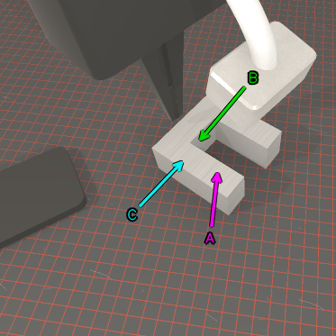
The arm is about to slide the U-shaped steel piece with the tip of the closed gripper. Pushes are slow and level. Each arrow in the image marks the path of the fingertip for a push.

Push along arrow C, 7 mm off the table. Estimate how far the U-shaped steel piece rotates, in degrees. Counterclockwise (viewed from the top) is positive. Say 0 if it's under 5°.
-12
